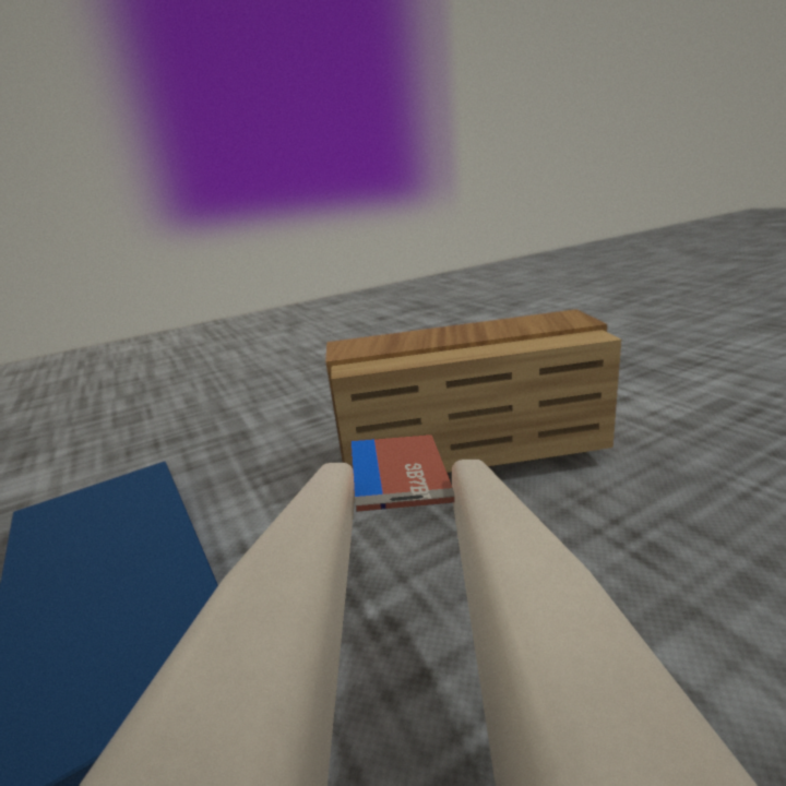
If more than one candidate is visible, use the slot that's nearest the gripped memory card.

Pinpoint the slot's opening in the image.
(385, 393)
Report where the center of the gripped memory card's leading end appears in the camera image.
(391, 440)
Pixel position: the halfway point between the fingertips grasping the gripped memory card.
(402, 481)
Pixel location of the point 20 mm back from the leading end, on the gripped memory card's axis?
(400, 476)
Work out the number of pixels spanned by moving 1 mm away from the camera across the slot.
2.5
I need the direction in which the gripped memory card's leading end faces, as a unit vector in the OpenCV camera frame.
[-0.11, -0.38, 0.92]
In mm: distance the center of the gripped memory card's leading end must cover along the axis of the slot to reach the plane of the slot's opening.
36.1 mm
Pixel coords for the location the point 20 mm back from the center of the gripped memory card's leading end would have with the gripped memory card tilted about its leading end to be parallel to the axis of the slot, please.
(399, 476)
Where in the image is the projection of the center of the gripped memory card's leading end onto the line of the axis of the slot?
(396, 439)
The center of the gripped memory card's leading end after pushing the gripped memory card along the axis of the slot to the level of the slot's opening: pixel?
(381, 394)
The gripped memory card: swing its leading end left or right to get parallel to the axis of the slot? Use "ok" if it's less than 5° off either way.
ok
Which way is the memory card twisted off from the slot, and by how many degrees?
Clockwise, 4°
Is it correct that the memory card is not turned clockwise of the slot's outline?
No
